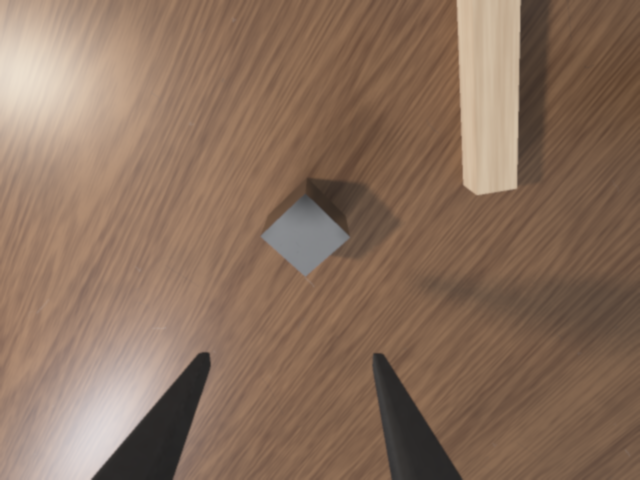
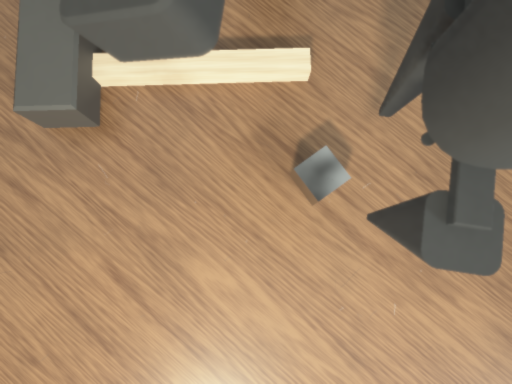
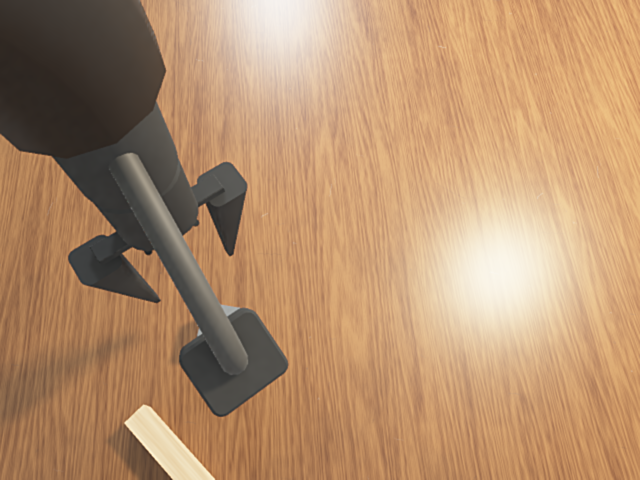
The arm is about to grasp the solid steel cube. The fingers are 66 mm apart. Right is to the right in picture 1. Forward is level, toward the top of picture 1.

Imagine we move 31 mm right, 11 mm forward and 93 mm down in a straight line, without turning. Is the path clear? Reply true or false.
false
